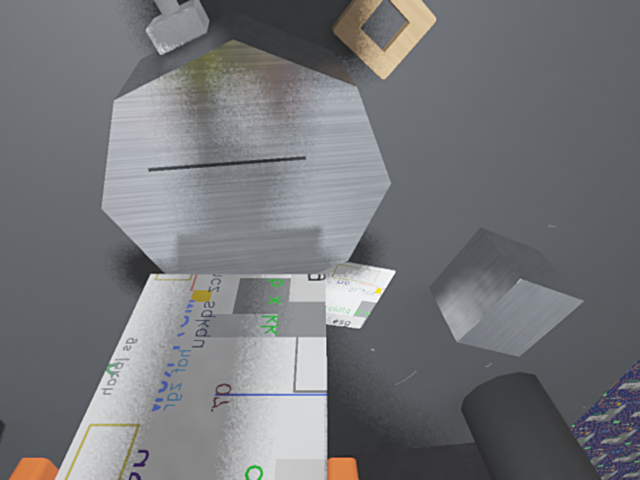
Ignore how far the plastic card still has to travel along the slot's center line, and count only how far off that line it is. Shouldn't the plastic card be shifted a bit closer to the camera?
Yes

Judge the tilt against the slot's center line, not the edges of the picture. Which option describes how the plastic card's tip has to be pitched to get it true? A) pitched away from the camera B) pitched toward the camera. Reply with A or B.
A

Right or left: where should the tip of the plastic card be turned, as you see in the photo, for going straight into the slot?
left

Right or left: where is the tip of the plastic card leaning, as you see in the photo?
right

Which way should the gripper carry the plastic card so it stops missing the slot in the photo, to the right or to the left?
It should carry it to the left.

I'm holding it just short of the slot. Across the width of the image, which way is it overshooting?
To the right.

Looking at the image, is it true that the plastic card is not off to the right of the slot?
No
